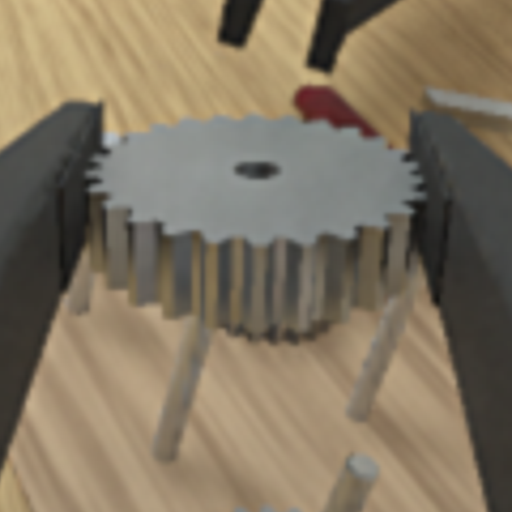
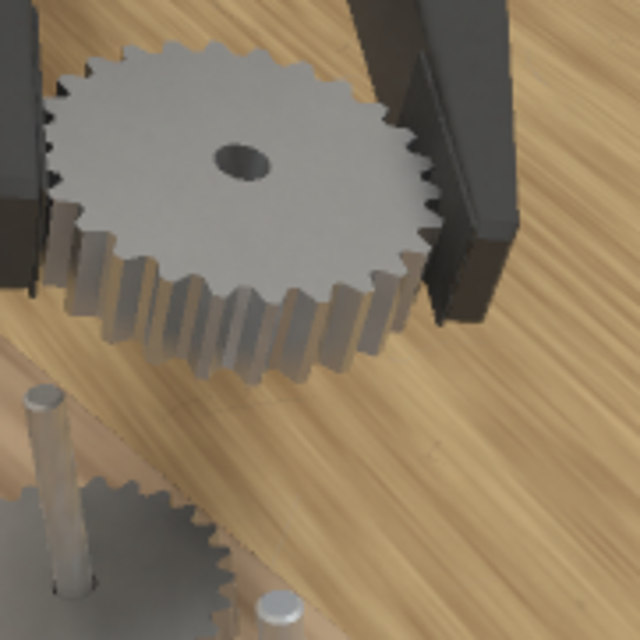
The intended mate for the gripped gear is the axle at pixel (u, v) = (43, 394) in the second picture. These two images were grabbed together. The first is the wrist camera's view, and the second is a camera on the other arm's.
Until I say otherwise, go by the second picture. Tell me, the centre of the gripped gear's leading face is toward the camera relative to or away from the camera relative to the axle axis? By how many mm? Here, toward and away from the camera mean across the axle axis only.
toward, 10.8 mm

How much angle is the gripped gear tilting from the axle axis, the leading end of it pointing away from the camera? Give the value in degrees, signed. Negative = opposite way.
+6

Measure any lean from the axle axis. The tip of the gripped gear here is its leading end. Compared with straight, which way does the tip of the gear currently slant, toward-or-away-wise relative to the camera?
Away from the camera

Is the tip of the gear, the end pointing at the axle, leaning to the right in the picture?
No

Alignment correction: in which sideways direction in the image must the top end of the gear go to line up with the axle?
Left
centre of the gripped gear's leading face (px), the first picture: (254, 247)
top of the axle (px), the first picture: (363, 464)
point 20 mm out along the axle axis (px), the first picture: (404, 372)
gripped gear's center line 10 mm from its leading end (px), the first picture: (256, 186)
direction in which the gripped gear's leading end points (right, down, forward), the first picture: [0.00, 0.94, 0.34]
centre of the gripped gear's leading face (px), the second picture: (224, 244)
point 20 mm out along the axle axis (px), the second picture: (23, 276)
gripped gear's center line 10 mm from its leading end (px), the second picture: (238, 180)
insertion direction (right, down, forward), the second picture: [0.01, 0.71, 0.71]
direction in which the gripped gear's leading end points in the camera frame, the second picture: [-0.22, 0.64, 0.73]
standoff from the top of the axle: 29.3 mm
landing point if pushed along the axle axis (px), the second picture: (235, 423)
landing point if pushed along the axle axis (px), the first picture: (210, 389)

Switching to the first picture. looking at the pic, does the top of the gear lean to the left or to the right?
left

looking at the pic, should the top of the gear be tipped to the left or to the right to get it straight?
right
